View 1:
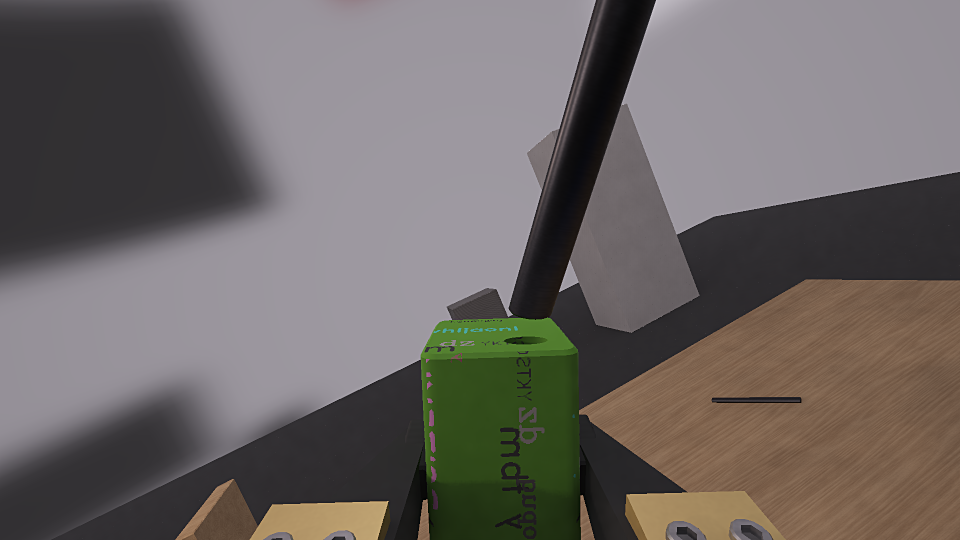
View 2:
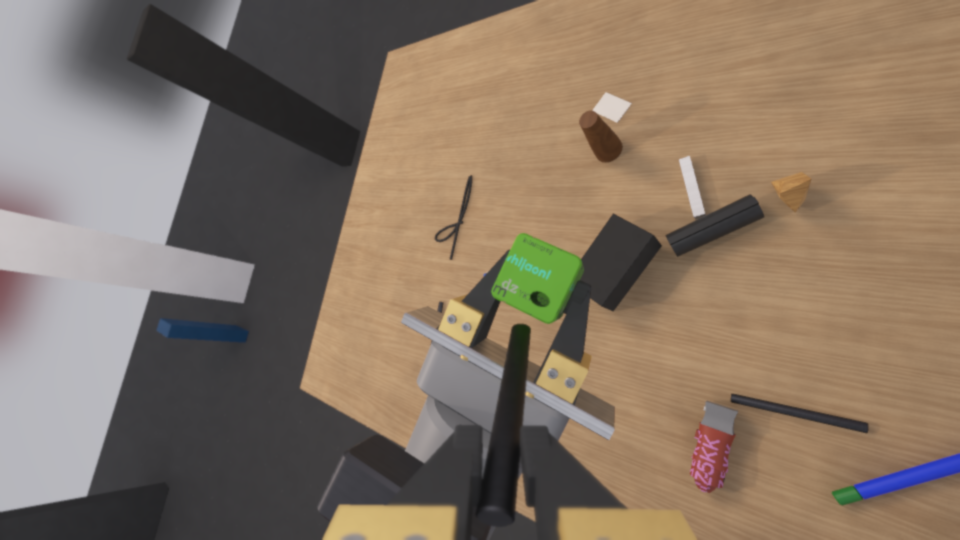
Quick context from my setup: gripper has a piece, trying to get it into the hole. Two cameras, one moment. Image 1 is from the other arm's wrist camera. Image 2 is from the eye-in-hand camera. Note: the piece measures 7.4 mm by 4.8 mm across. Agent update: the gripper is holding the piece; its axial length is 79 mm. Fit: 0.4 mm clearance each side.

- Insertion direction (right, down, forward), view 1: [0.03, 1.00, 0.08]
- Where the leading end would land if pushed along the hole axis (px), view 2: (524, 327)
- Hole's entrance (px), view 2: (539, 299)
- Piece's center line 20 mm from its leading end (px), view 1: (568, 187)
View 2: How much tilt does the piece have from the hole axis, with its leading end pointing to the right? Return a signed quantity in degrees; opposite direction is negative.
-6
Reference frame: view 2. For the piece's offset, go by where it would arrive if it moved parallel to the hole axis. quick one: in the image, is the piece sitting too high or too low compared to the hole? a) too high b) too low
b
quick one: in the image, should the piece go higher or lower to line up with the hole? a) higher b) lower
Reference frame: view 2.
a
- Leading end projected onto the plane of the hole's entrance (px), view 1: (530, 361)
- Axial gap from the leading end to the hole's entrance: 8 mm
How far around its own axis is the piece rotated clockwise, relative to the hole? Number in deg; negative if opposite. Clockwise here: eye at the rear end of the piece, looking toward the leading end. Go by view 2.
-23
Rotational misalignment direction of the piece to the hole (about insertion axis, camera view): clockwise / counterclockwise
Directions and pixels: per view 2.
counterclockwise
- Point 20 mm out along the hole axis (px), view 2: (532, 298)
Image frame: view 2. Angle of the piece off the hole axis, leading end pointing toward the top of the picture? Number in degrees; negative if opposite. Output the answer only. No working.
22
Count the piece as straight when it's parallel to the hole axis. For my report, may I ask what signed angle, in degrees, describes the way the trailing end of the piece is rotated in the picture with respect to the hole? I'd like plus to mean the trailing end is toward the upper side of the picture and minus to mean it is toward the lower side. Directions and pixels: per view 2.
-22°
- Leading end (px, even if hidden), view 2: (521, 328)
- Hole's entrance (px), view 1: (525, 340)
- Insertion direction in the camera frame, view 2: [0.28, 0.07, 0.96]
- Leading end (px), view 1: (529, 313)
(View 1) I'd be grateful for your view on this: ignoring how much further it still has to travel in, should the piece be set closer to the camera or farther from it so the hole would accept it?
farther
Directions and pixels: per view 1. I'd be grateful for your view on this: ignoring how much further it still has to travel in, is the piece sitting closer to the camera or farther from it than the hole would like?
closer
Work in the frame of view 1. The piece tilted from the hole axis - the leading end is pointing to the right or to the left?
Left
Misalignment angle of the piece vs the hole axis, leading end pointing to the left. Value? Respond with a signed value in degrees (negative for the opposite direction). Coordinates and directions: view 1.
16
